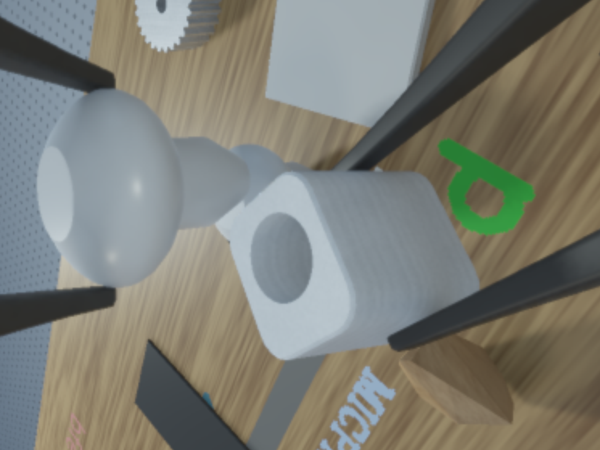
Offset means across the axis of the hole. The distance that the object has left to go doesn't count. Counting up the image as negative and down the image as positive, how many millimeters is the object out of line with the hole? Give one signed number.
-15.5 mm
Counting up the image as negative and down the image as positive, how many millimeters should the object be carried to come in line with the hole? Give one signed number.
+15.5 mm
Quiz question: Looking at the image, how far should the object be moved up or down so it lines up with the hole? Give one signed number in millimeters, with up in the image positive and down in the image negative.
-15.5 mm
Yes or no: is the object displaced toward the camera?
No
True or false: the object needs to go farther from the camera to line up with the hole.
False
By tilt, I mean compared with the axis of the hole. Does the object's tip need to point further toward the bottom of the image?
Yes
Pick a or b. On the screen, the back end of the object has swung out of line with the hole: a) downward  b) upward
a
